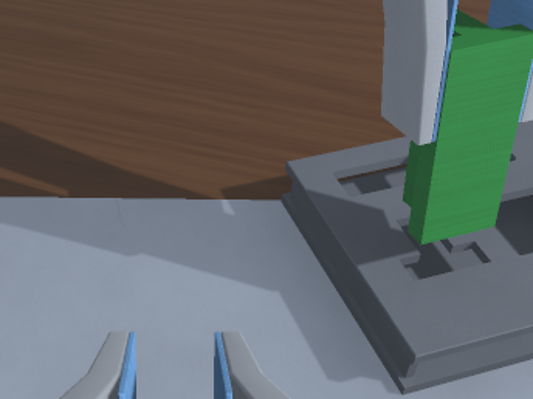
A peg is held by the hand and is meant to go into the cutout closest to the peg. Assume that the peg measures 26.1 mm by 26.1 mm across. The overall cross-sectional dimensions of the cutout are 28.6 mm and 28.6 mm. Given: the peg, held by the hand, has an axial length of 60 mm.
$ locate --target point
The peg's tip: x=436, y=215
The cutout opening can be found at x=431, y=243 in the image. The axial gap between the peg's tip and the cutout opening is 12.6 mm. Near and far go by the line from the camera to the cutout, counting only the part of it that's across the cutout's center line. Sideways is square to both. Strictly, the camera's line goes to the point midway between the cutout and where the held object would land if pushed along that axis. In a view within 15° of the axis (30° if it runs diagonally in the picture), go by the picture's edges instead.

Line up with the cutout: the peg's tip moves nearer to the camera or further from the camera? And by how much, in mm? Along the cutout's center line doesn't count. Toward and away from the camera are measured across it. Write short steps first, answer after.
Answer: Bottom at x=436, y=215, cutout at x=431, y=243
Gap along the axis ≈ 12.6 mm
Pushed straight in, it lands at x=426, y=244
Its miss has a component of 2.5 px nearer to the camera
Scale that way ≈ 1.96 px/mm
Offset = 2.5 / 1.96 = 1.3 mm
Answer: Further, 1.3 mm
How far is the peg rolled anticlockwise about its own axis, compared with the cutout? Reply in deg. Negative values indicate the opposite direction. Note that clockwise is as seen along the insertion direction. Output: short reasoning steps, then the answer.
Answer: Across its bottom, its midline runs from x=400, y=224 to x=471, y=207
Matched to the cutout, that would run from x=400, y=224 to x=471, y=207
So it's rolled about 0°
Answer: 0
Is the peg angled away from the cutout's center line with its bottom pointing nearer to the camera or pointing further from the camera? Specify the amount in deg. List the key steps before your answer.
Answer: If it were straight, the peg would be seen about 52° from end-on
It's seen about 59° from end-on
Its upper end leans 59 - 52 = 7° further from the camera, so its bottom points nearer to the camera
Answer: Nearer, 7 deg
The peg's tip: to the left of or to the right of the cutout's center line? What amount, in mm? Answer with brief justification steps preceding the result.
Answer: Bottom at x=436, y=215, cutout at x=431, y=243
Gap along the axis ≈ 12.6 mm
Pushed straight in, it lands at x=426, y=244
Its miss has a component of 4.0 px to the left
Scale that way ≈ 3.05 px/mm
Offset = 4.0 / 3.05 = 1.3 mm
Answer: Left, 1.3 mm
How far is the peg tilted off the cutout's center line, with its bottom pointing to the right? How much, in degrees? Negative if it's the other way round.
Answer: 7
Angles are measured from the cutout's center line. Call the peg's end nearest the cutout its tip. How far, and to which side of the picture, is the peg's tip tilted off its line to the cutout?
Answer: 7° to the right
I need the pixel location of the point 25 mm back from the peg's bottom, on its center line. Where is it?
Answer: x=448, y=144
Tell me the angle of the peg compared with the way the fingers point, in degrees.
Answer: 0 deg
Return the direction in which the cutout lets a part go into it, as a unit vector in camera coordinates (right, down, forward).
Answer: [0.01, 0.62, 0.78]
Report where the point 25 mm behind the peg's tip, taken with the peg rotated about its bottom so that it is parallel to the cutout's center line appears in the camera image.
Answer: x=456, y=151
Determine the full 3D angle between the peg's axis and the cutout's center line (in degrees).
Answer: 10 deg
